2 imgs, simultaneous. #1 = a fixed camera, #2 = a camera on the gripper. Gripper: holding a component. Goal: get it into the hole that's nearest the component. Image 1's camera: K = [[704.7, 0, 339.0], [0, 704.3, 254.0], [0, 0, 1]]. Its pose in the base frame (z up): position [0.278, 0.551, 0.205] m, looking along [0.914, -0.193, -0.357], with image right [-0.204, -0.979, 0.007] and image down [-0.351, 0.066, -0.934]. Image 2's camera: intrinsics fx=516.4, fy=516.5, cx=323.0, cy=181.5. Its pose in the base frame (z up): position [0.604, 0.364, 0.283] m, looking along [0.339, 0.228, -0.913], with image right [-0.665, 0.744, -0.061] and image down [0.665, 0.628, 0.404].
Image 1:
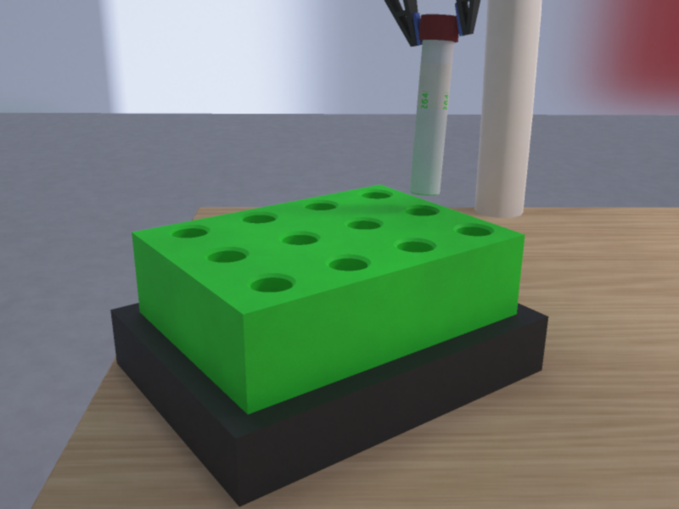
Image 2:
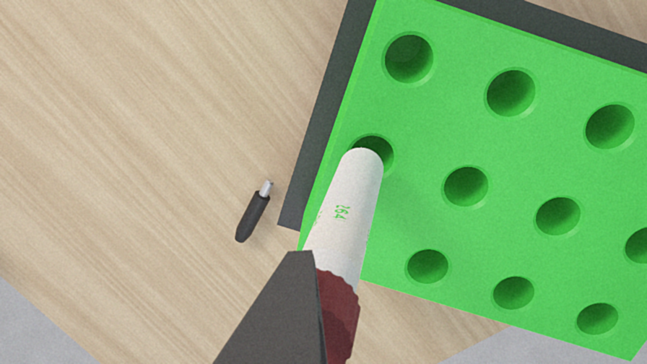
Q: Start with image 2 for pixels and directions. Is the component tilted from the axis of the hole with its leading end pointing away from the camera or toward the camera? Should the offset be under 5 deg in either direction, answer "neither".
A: neither

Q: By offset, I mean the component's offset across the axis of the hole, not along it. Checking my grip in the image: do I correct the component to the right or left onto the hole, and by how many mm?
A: Right, 4 mm

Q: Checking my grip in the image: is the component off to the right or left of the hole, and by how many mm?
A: Left, 4 mm

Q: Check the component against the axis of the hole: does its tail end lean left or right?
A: Left
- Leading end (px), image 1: x=424, y=193
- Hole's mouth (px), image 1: x=421, y=210
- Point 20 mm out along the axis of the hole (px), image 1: x=422, y=177
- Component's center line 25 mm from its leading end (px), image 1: x=428, y=151
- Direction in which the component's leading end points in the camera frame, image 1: [-0.06, 0.97, 0.23]
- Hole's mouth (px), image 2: x=371, y=158
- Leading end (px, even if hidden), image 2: x=361, y=167
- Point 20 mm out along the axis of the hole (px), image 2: x=373, y=176
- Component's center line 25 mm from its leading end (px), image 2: x=352, y=195
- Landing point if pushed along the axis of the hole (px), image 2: x=361, y=159
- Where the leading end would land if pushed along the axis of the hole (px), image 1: x=423, y=208

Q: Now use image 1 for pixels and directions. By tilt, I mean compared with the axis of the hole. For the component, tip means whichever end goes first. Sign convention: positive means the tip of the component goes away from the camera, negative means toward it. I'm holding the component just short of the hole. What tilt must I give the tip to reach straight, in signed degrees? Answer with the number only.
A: 8

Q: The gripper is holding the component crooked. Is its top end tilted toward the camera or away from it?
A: away
